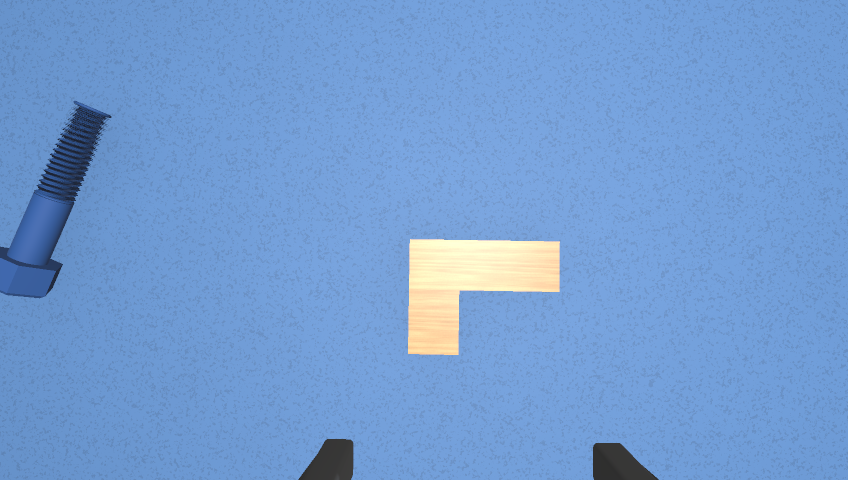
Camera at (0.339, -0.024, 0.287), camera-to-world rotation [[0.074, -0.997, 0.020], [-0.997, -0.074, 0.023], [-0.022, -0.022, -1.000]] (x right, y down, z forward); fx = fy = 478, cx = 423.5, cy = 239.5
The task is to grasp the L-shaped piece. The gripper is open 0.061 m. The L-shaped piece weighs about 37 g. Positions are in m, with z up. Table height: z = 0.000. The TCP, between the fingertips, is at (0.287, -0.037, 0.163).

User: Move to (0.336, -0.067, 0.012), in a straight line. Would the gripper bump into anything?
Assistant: Yes.
